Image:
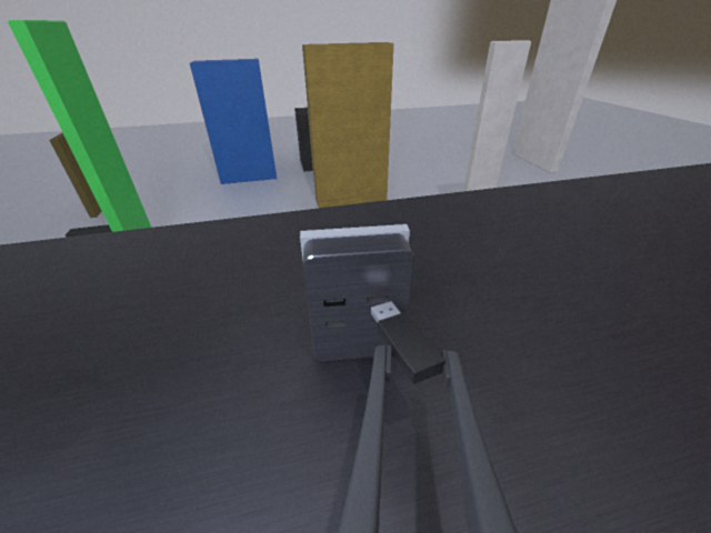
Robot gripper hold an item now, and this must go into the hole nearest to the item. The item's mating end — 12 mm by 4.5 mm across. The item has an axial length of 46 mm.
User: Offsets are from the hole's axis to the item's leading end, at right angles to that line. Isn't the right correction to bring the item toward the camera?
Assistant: No

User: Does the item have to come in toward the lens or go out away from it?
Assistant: out

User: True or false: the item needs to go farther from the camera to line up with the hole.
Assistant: True

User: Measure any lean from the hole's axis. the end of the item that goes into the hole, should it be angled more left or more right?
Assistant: right

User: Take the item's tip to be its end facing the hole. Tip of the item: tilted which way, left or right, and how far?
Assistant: 17° to the left

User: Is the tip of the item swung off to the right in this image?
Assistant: No.
